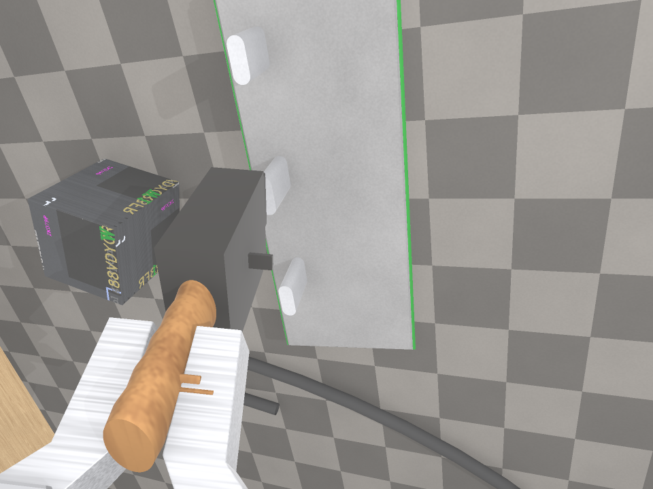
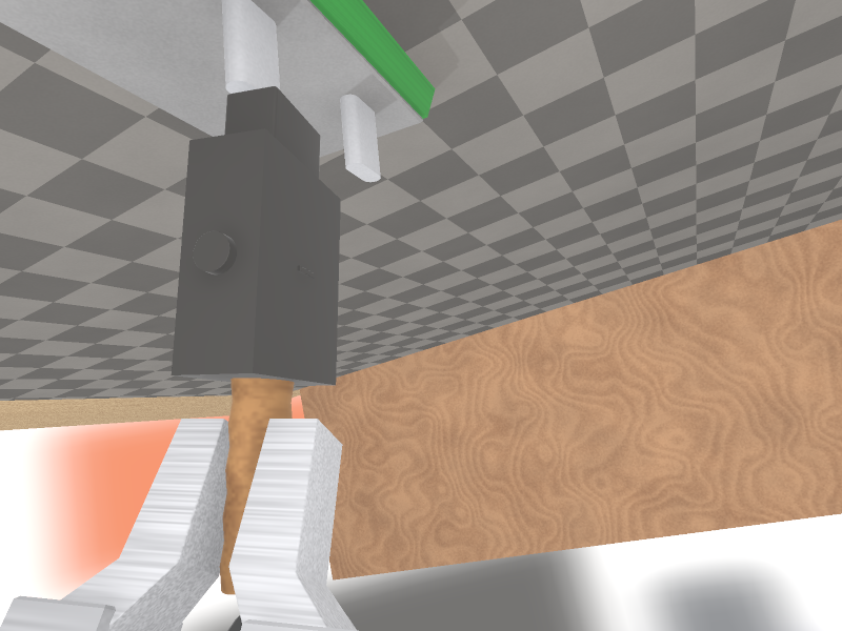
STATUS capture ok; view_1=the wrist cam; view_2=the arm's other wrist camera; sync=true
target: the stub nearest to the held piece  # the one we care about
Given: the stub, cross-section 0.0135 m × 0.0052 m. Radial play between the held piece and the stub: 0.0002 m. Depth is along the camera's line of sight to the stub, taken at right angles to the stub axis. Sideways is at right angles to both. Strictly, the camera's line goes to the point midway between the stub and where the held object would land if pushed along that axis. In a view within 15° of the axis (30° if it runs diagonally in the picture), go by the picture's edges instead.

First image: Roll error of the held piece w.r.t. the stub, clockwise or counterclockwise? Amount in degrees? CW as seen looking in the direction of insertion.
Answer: 10 deg clockwise
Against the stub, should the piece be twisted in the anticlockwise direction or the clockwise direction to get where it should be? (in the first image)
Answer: anticlockwise
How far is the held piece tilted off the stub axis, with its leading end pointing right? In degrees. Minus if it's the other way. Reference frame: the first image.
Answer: -6
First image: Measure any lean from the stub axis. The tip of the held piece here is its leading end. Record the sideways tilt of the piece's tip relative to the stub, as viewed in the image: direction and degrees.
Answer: Left, 6°
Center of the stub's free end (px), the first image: (266, 196)
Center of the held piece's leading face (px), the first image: (249, 197)
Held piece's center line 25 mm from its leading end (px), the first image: (229, 239)
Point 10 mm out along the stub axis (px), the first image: (256, 210)
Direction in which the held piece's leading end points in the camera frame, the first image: [0.10, -0.54, 0.84]
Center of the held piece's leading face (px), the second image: (276, 115)
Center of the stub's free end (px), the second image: (254, 98)
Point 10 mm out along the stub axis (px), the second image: (257, 144)
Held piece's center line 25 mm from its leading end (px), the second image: (271, 233)
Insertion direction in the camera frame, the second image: [-0.10, -0.98, 0.16]
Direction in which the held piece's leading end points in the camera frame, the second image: [0.00, -0.98, 0.17]
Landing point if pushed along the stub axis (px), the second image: (275, 96)
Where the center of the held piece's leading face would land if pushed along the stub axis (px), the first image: (253, 192)
